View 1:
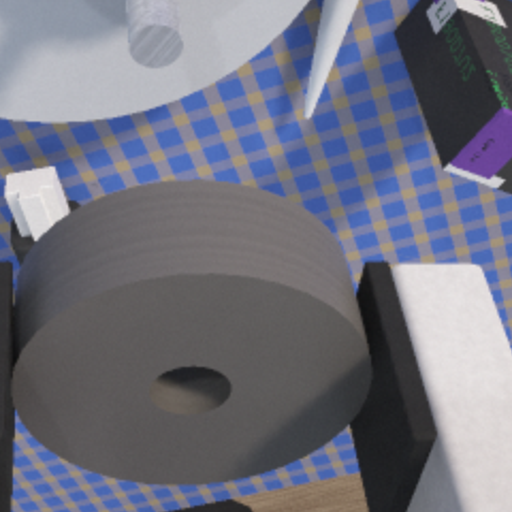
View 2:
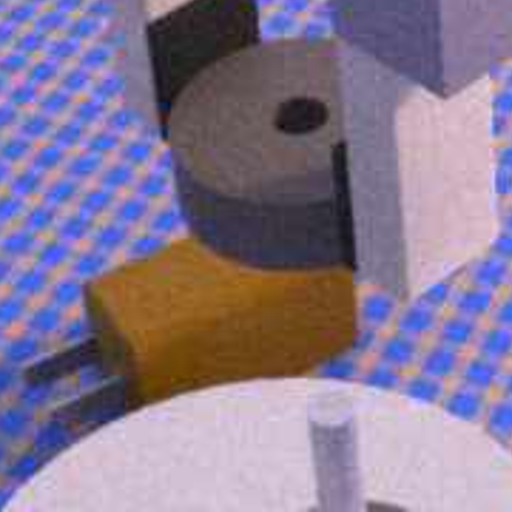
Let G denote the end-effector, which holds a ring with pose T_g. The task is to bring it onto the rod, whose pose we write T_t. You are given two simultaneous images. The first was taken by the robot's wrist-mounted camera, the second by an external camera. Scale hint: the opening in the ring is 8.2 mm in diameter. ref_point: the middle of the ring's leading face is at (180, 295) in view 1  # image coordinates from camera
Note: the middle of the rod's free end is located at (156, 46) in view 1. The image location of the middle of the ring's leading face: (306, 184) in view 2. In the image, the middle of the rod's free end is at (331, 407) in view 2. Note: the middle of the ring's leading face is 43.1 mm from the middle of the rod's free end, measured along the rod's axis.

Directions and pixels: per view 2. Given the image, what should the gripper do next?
It's lined up and straight, so guide it straight on.
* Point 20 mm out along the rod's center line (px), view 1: (166, 147)
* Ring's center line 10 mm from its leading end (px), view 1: (188, 373)
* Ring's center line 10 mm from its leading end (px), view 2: (300, 128)
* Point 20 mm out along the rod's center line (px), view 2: (320, 307)
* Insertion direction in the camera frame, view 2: [0.06, 0.85, 0.52]
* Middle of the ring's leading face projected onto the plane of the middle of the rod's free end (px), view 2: (330, 408)
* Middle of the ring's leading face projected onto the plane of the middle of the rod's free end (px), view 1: (156, 48)
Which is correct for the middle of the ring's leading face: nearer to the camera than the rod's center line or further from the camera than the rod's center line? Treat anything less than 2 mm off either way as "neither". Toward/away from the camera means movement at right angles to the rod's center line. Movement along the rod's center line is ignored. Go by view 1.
neither
